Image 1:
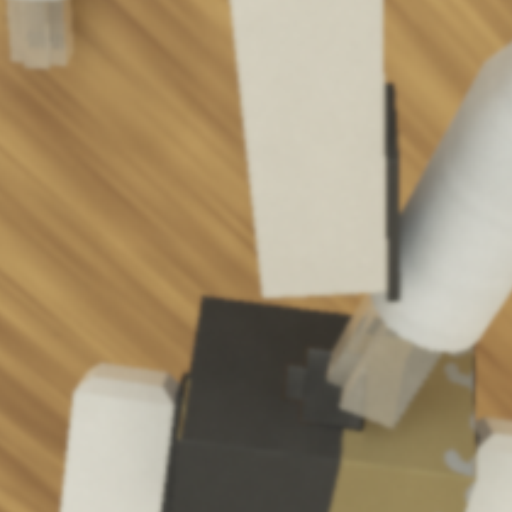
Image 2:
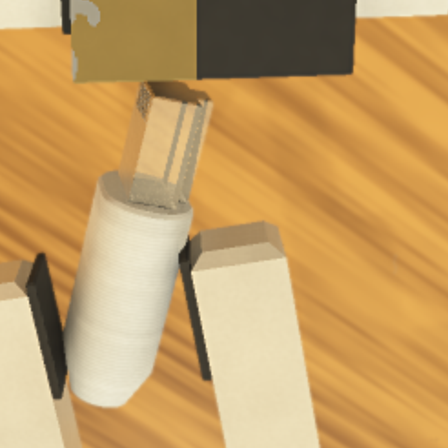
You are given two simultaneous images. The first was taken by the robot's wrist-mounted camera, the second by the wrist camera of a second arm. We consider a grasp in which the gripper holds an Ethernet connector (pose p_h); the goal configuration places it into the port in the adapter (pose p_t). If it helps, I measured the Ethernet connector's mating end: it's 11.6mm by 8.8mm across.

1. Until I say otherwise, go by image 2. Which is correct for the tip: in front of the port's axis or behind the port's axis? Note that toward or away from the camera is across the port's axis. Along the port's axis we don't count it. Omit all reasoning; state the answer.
in front

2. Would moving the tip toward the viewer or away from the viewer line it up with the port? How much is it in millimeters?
away, 2 mm

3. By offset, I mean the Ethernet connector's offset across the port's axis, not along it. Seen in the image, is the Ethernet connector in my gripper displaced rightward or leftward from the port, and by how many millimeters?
Leftward, 4 mm

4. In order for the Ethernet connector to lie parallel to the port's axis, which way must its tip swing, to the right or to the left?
left

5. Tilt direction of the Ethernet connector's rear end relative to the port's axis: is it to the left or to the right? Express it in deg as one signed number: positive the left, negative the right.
14

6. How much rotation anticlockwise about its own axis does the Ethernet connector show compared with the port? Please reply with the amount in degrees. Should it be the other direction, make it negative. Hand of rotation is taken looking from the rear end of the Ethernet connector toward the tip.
-6
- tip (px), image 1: x=372, y=384
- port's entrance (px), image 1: x=333, y=387
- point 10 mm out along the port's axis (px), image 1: x=346, y=328
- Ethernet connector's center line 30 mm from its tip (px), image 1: x=489, y=193
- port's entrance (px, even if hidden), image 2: x=200, y=62
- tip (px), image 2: x=170, y=89
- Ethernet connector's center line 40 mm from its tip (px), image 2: x=107, y=347
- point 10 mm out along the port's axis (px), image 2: x=200, y=134
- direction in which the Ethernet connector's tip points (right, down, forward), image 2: [0.18, -0.93, -0.32]
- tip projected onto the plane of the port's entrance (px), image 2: x=170, y=66
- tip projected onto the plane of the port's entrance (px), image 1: x=367, y=402

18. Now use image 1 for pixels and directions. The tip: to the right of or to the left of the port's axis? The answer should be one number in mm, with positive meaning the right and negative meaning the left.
4

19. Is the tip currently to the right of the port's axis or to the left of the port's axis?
right

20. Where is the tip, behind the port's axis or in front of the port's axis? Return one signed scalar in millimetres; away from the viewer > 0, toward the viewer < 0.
-1
